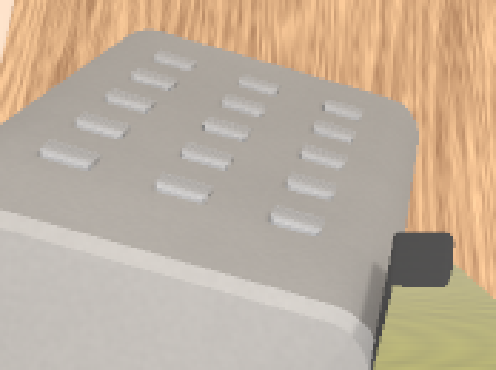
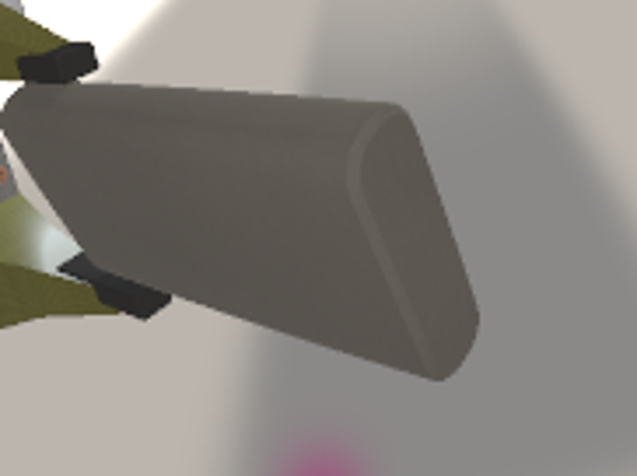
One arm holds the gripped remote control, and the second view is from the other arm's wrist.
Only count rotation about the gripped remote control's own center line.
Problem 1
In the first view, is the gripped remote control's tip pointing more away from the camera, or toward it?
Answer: Away

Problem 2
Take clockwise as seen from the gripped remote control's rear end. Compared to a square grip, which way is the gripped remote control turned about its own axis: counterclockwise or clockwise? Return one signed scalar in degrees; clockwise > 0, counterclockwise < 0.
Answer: 15.1

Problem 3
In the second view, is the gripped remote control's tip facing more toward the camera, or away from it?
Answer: Toward

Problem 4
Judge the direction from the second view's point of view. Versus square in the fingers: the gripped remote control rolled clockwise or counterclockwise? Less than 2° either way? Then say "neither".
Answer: Counterclockwise

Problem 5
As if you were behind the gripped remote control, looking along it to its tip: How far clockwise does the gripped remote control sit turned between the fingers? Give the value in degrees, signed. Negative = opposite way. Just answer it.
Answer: 15.1

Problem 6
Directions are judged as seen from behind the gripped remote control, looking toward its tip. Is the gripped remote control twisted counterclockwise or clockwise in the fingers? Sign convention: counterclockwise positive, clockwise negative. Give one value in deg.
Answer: -15.1
